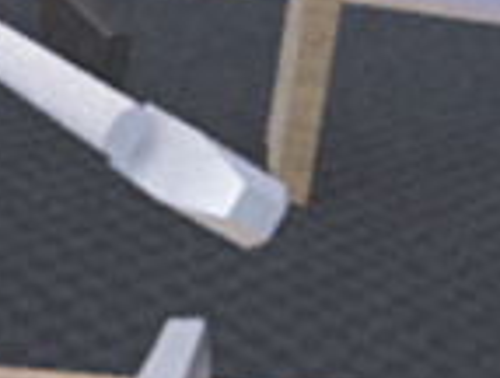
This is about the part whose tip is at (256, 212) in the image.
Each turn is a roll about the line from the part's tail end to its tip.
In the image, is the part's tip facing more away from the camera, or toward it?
toward

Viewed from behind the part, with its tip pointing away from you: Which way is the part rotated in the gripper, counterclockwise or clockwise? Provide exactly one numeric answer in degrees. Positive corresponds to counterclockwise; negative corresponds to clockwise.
+30
